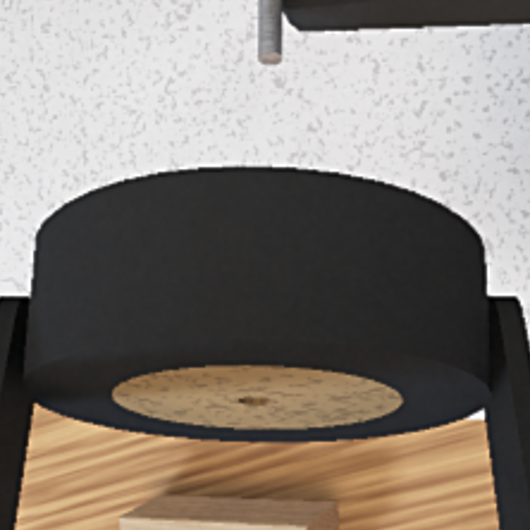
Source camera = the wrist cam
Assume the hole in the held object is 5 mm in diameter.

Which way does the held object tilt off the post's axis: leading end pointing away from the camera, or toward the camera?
toward
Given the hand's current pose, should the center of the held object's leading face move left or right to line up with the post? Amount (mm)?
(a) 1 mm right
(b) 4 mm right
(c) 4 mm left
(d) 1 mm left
a
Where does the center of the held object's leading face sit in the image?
x=260, y=256
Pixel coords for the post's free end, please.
x=270, y=59
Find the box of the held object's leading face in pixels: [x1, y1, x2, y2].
[35, 162, 483, 320]
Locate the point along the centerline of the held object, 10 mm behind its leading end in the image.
x=258, y=329
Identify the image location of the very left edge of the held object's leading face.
x=39, y=252
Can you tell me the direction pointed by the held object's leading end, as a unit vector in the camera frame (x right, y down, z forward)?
[0.02, -0.96, 0.29]
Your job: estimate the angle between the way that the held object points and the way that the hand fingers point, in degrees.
21
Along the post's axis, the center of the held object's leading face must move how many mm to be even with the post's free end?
30 mm
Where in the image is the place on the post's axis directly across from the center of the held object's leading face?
x=269, y=256
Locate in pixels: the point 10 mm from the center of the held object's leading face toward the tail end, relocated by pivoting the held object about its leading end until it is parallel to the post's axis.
x=260, y=328
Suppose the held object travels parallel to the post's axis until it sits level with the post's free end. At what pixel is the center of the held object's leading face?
x=261, y=59
